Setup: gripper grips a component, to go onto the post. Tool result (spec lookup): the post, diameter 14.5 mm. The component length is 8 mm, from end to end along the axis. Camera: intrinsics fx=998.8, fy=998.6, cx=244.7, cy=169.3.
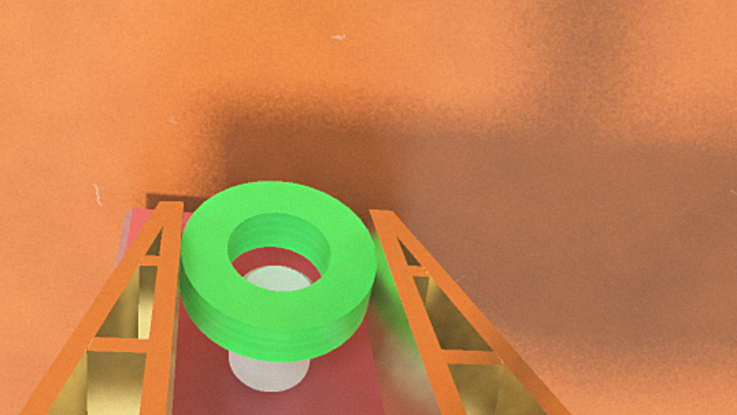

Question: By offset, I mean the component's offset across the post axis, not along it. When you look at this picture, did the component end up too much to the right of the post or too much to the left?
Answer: left

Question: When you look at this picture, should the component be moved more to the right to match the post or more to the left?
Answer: right
